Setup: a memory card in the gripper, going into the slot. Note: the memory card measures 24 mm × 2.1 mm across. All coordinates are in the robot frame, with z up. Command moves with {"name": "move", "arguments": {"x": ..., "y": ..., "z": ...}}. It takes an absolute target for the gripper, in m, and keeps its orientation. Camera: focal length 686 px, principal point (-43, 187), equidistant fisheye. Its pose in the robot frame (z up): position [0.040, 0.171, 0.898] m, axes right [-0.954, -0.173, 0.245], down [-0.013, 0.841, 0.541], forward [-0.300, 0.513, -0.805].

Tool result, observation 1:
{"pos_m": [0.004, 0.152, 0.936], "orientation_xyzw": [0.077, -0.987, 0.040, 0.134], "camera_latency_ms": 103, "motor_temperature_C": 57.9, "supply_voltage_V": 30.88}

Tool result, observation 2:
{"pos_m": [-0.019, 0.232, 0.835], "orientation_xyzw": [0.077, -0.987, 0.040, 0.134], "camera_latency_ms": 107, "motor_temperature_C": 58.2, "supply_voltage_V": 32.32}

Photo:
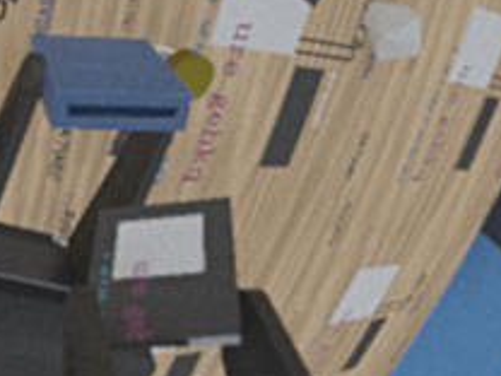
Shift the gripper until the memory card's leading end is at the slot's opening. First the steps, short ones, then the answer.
Now at [-0.019, 0.232, 0.835]
Move by [-0.005, -0.004, -0.031]
x: -0.019 - 0.005 = -0.024
y: 0.232 - 0.004 = 0.228
z: 0.835 - 0.031 = 0.804
Answer: {"name": "move", "arguments": {"x": -0.024, "y": 0.228, "z": 0.804}}
